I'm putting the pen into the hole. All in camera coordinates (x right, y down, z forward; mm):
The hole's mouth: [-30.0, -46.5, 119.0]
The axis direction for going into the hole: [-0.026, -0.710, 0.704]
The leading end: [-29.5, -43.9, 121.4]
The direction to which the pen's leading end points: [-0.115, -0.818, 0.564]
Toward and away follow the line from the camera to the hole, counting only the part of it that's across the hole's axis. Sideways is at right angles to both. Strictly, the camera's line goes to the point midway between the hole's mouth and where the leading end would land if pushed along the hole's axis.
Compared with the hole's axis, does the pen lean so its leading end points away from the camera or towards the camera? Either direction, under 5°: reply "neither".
Towards
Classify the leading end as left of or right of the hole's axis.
Right
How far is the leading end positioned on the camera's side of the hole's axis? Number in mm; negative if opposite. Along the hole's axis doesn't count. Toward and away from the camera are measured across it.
-3
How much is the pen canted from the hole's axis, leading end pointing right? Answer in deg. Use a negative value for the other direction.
-9
